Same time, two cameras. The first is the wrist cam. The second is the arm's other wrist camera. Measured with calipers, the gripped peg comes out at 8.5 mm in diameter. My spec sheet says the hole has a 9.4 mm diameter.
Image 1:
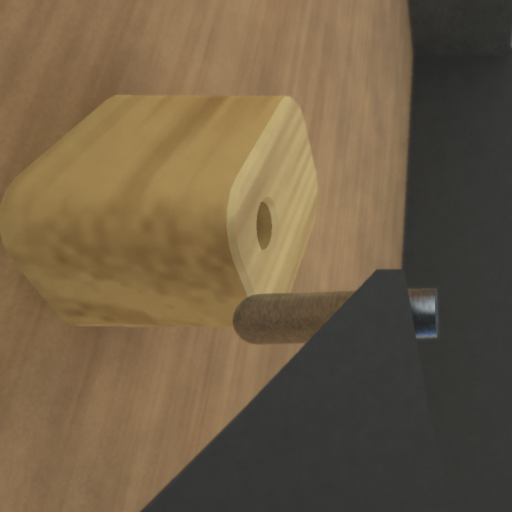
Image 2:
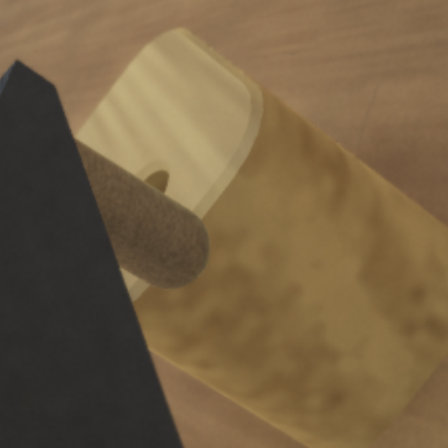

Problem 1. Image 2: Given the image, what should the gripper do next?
Tilt the gripped peg's rear end 2° toward the top of the picture, pivoting on its tip. Shift the gripped peg 2 mm toward the top of the picture and 22 mm further from the camera. Then push it straight in.
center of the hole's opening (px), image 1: (268, 225)
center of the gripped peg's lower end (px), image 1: (235, 319)
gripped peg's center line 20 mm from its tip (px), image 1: (354, 316)
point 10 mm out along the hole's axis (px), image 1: (319, 226)
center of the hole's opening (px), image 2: (139, 198)
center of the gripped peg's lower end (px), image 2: (199, 265)
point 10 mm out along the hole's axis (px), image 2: (78, 156)
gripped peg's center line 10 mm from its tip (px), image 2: (122, 217)
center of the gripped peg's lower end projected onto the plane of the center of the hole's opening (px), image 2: (201, 265)
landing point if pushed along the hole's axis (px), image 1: (234, 319)

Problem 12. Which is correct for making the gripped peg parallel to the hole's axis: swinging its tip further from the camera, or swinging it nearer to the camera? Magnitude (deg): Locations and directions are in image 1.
1° nearer
